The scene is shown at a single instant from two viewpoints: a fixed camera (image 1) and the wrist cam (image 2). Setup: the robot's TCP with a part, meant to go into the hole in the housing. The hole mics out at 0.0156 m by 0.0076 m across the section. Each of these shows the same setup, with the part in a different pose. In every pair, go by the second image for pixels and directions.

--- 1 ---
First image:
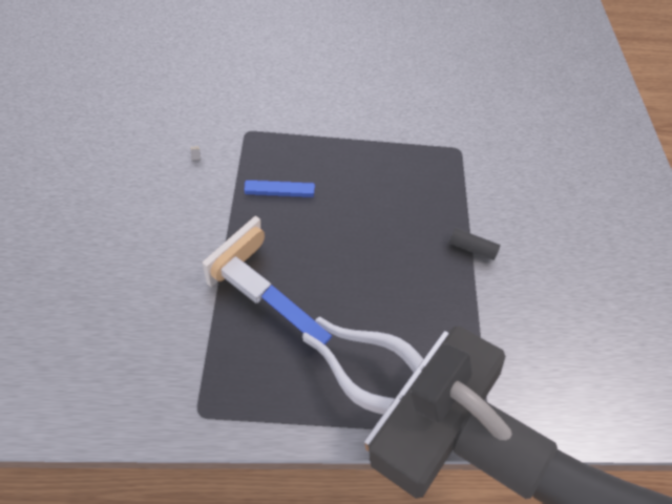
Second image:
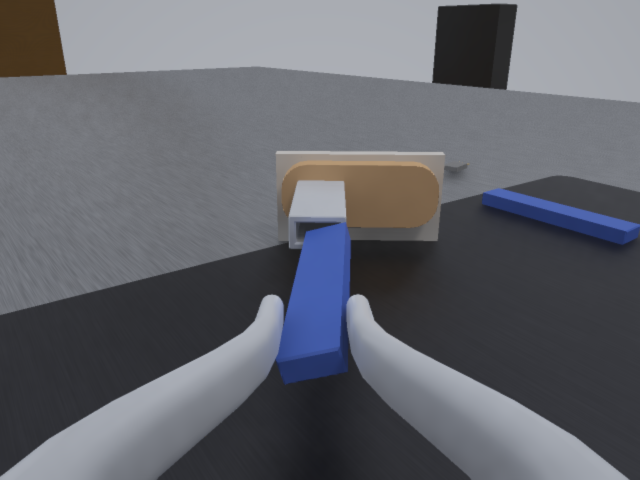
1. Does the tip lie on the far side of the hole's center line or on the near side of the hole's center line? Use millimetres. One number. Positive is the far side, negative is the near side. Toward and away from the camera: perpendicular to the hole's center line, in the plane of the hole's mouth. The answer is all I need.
0
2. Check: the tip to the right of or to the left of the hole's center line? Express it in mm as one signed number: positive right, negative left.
4
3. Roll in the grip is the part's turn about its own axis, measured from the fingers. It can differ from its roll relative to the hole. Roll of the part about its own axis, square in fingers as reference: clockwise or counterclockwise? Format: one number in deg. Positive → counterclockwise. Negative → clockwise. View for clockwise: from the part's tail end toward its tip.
16
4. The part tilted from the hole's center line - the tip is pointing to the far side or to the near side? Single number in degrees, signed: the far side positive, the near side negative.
0
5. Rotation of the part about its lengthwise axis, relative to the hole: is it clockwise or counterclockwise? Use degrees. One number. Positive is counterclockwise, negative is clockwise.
16
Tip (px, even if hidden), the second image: [328, 235]
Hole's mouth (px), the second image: [317, 233]
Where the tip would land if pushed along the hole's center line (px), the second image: [328, 234]

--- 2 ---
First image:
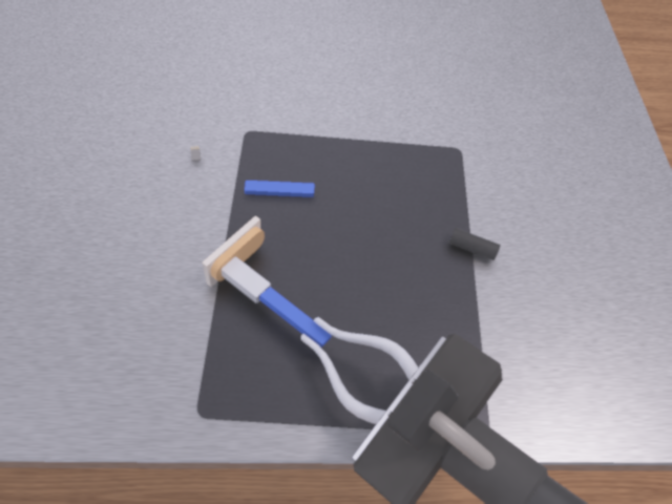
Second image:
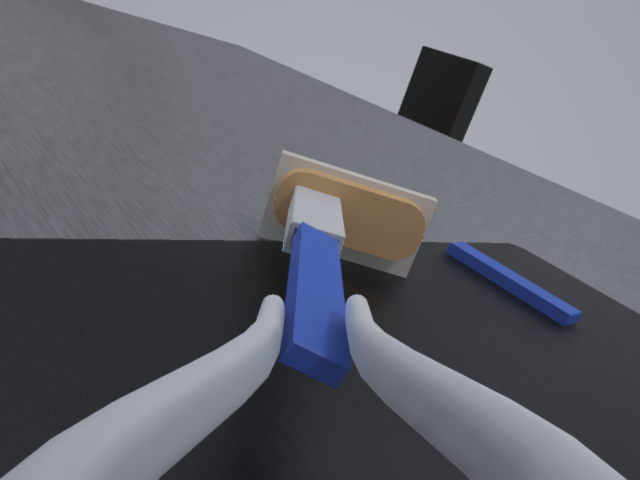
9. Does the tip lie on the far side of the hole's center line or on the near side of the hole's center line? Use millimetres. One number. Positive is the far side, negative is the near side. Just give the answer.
-3
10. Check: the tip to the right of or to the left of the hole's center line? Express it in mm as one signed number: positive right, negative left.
1
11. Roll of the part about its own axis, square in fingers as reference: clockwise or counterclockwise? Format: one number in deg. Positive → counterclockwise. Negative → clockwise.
-29
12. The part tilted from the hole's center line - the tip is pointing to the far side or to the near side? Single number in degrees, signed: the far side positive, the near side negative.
1
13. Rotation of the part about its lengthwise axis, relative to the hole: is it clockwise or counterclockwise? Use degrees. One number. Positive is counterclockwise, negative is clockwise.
-12
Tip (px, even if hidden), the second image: [315, 238]
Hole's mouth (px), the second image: [313, 244]
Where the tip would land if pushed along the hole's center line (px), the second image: [315, 237]
